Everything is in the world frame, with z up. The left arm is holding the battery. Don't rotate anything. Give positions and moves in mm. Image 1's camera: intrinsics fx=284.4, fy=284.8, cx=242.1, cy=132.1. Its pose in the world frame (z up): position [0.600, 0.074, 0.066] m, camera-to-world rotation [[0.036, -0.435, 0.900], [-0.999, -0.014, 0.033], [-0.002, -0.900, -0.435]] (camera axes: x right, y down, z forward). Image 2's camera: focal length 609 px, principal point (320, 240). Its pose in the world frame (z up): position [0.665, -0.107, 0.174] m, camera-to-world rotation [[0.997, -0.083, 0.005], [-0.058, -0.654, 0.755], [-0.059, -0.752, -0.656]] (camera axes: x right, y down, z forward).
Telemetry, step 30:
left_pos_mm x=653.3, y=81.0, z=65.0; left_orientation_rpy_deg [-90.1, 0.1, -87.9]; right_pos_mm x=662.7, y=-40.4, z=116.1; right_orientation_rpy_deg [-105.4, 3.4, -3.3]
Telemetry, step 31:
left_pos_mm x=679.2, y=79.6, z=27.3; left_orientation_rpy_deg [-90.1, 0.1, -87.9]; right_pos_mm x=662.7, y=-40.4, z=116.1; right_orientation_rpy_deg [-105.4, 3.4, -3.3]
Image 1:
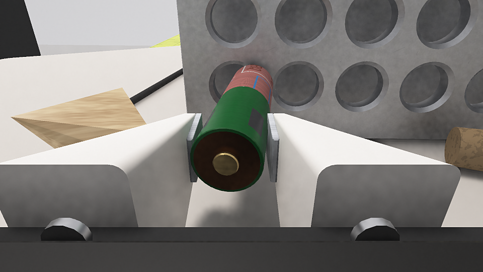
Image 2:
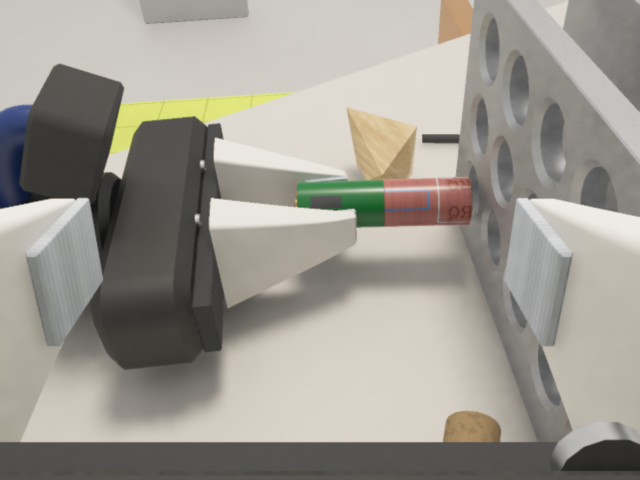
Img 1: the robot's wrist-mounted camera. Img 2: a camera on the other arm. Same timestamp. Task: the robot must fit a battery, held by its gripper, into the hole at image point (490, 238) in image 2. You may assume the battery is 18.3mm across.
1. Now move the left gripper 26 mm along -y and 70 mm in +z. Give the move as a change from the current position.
x=0.0, y=-26.0, z=70.0
